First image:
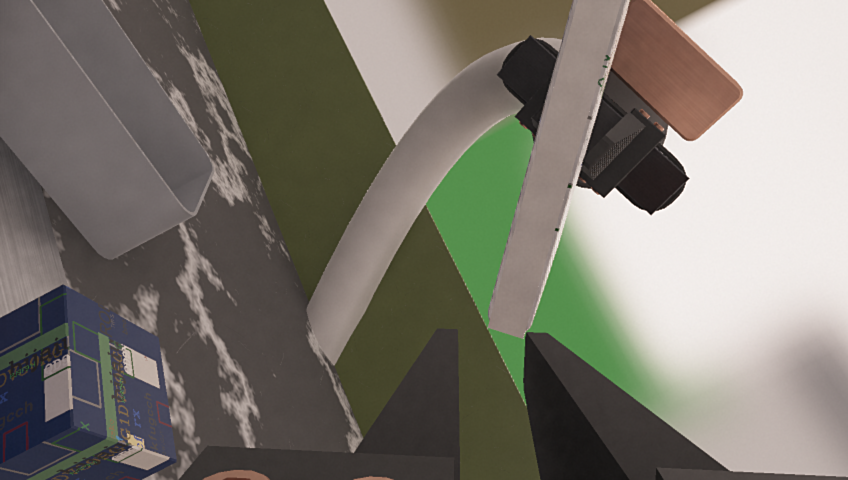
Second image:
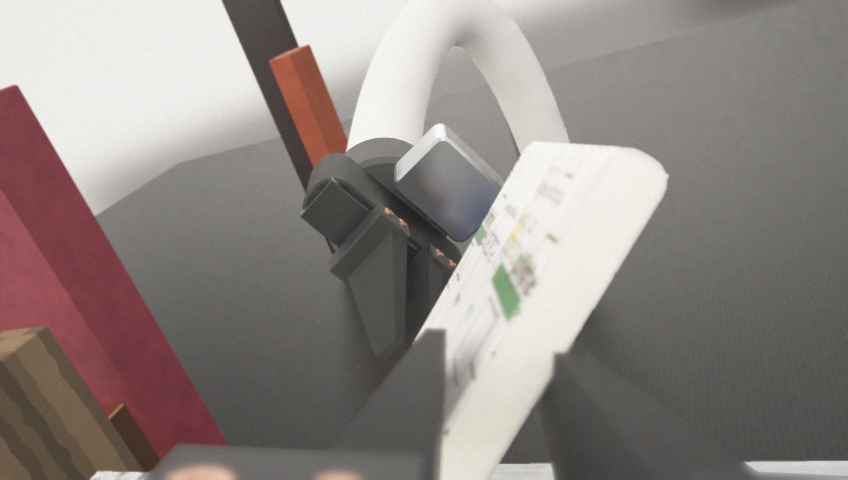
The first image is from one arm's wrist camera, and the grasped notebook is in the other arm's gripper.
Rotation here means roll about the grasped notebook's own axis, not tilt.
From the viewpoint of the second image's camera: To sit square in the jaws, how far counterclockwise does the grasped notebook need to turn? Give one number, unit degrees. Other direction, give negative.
27.6
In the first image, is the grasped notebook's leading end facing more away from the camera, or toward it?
Toward
